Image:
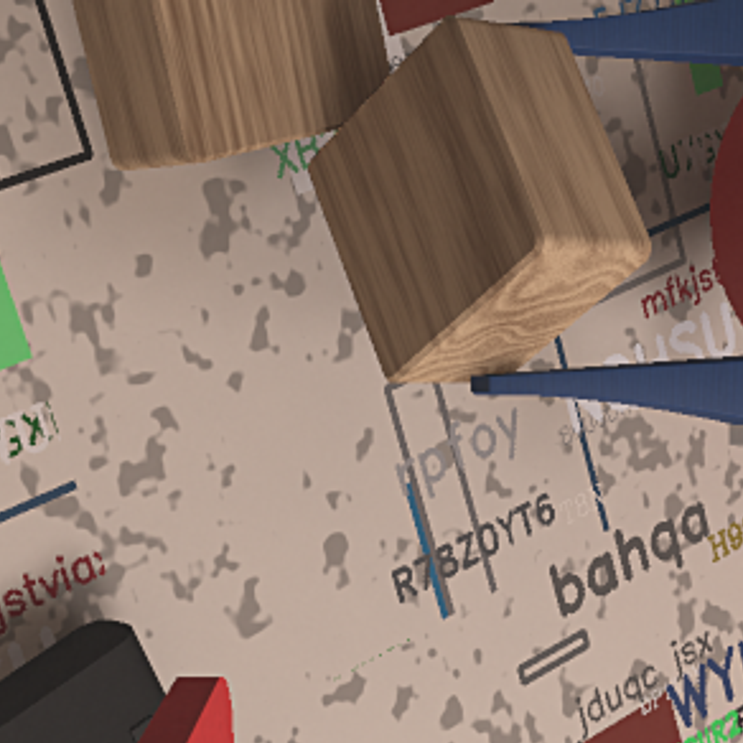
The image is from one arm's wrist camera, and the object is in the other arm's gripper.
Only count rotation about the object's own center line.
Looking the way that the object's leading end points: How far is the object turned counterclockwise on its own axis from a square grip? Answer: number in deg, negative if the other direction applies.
-31
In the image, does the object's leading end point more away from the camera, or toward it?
Toward
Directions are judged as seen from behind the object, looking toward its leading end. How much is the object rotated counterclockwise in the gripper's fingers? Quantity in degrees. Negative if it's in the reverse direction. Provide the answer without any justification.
-31
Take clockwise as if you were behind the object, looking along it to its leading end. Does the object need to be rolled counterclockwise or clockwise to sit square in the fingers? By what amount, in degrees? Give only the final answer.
31° counterclockwise
